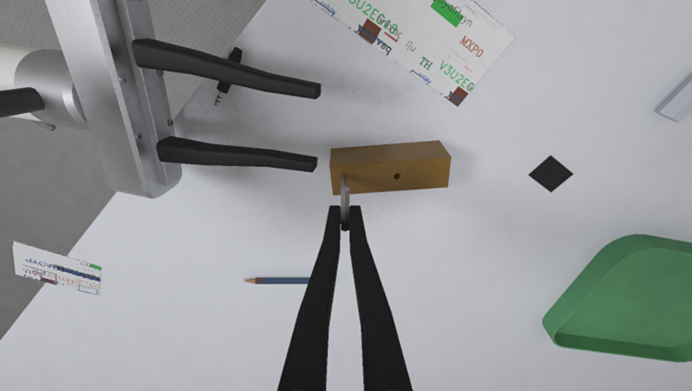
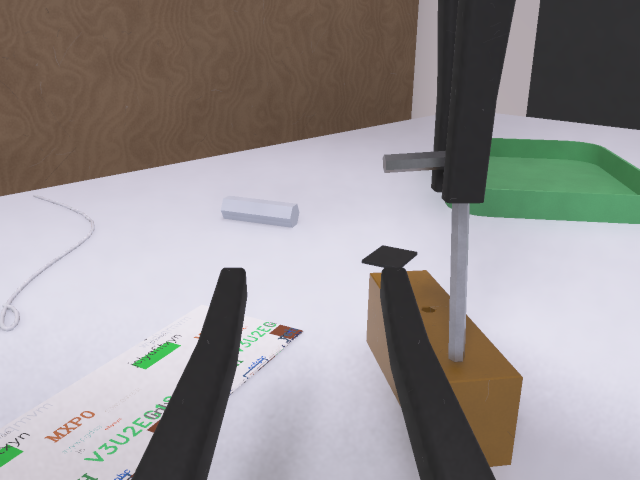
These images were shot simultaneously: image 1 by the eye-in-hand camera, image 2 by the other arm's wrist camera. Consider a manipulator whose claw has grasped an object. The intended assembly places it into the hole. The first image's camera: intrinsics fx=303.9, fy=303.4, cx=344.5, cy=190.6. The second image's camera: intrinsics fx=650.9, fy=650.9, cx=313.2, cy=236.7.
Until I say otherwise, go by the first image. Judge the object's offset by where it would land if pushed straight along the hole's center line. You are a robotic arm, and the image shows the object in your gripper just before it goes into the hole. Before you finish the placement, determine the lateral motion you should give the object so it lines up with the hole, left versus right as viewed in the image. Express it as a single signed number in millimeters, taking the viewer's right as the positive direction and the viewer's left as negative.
+41.2 mm

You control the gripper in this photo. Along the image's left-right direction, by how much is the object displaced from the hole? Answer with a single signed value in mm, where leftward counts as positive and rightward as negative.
+41.2 mm

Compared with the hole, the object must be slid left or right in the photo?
Right

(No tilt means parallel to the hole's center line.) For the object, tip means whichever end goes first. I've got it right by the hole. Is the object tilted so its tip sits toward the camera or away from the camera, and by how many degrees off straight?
Tip away from the camera, 3°

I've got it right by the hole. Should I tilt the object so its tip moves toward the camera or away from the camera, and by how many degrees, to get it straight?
Tip toward the camera, 3°

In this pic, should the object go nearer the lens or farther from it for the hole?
Farther
